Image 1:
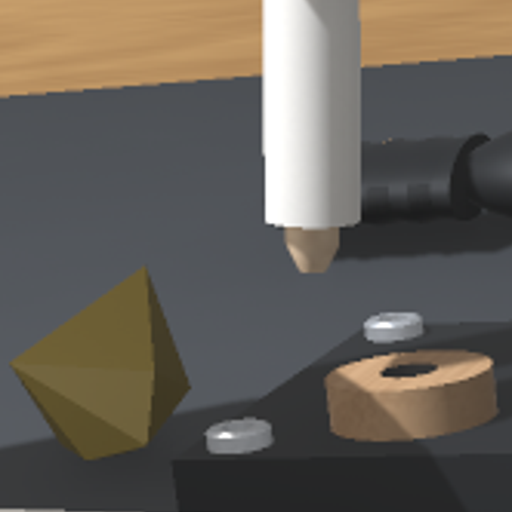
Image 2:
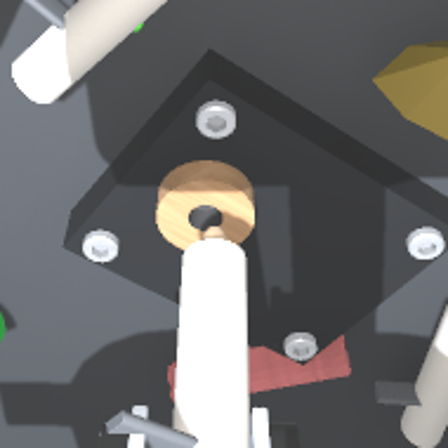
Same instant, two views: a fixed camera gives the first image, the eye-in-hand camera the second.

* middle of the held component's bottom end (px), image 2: (214, 231)

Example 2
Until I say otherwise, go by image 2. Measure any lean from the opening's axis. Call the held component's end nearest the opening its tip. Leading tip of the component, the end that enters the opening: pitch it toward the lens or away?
Away
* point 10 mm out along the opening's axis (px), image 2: (205, 260)
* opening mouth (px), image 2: (205, 218)
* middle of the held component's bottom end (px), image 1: (313, 270)
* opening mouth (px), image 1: (408, 370)
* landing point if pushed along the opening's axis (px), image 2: (214, 181)
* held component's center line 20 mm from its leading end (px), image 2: (212, 348)
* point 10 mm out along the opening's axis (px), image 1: (398, 278)

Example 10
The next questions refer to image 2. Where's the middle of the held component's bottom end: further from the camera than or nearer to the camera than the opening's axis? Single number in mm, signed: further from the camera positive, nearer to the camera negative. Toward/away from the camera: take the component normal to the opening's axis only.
-8.6

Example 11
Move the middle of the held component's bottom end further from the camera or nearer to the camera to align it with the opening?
further
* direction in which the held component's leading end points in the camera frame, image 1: [-0.03, 0.96, 0.27]
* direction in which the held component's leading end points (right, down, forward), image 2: [0.02, -0.61, 0.79]
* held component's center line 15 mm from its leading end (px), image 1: (312, 126)
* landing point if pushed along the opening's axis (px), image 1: (326, 381)
